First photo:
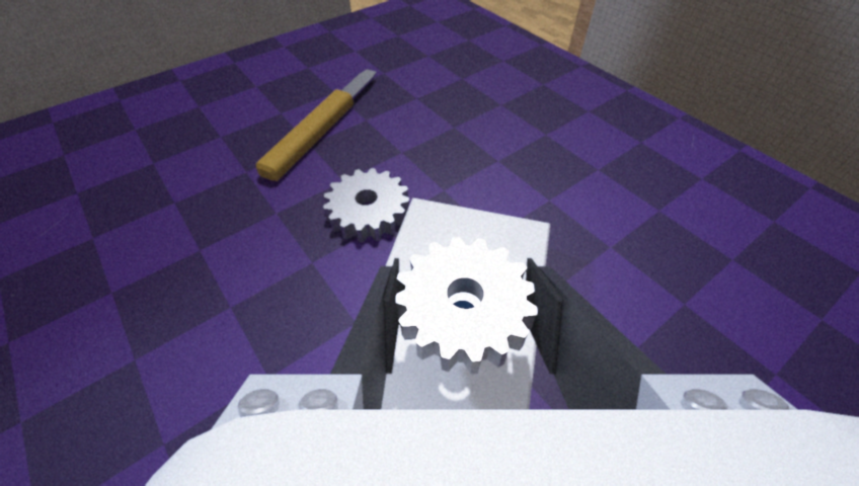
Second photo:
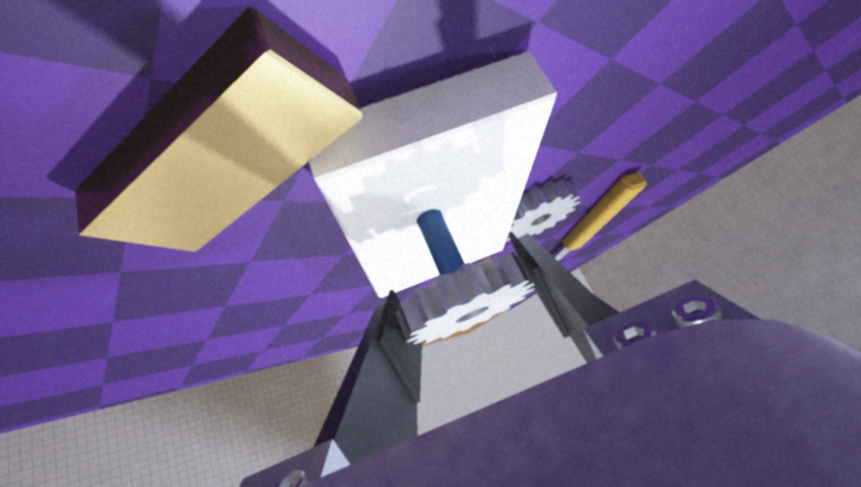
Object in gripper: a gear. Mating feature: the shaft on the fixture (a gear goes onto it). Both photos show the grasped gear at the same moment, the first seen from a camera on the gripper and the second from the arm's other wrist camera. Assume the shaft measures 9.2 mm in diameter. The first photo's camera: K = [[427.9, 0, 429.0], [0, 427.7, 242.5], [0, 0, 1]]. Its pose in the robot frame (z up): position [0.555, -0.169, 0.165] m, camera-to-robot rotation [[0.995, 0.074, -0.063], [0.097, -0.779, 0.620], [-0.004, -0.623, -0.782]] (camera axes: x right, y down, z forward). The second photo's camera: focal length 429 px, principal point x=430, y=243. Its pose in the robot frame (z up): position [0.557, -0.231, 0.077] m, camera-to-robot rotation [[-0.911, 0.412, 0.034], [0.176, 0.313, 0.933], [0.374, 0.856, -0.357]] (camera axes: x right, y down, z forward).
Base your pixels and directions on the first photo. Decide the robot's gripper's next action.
It's lined up and straight, so slide it straight on.
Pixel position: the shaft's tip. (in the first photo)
x=463, y=310
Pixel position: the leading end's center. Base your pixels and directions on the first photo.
x=463, y=308
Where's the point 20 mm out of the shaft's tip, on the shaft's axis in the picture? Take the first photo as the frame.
x=467, y=275
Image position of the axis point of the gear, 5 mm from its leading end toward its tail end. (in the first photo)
x=464, y=300
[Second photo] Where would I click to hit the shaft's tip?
x=458, y=283
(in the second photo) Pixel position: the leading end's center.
x=459, y=287
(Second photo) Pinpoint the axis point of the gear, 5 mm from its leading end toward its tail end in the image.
x=466, y=301
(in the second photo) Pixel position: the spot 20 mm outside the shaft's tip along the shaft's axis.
x=485, y=343
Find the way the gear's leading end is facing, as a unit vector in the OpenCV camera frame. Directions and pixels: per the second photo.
[-0.38, -0.85, 0.36]
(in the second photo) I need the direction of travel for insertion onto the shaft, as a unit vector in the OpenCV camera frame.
[-0.37, -0.86, 0.36]
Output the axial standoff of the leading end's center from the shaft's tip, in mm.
1.1
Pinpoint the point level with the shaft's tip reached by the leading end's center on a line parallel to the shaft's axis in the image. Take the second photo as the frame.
x=458, y=284
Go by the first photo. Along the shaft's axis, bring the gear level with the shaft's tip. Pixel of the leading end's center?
x=463, y=310
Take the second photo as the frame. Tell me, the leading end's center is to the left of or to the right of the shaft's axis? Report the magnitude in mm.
0.2 mm left
